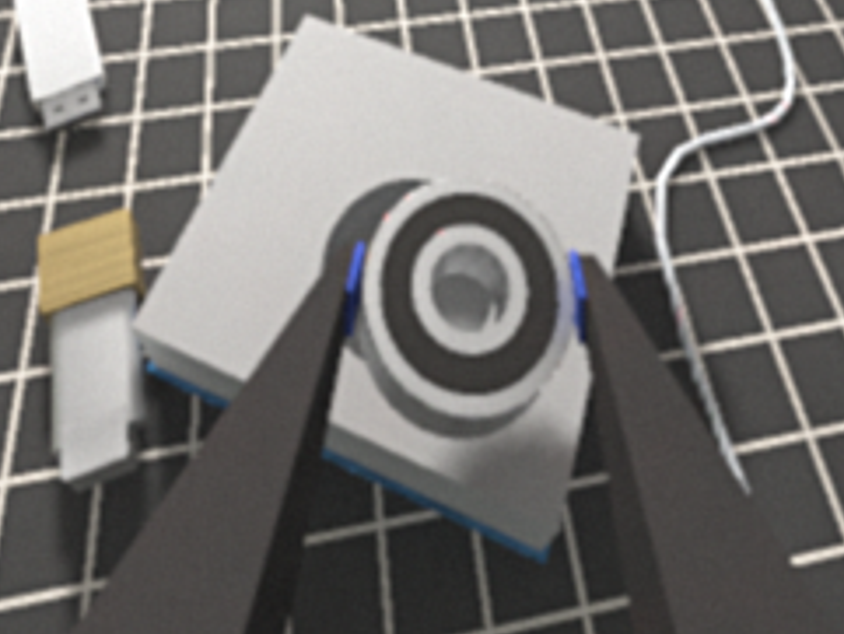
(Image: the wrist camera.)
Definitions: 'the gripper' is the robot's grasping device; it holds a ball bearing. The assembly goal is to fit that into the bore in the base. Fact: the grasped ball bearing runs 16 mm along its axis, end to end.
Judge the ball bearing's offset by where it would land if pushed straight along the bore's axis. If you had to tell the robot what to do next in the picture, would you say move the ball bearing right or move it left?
I'd say move it left.
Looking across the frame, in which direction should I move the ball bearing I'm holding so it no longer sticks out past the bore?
To the left.
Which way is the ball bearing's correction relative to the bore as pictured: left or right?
Left
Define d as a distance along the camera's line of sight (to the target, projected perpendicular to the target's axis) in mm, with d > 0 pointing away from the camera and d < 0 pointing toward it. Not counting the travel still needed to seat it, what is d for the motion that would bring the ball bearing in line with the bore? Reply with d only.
13.0
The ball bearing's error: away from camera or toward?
Toward the camera.
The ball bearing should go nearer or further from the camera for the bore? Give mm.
Further, 13.0 mm.
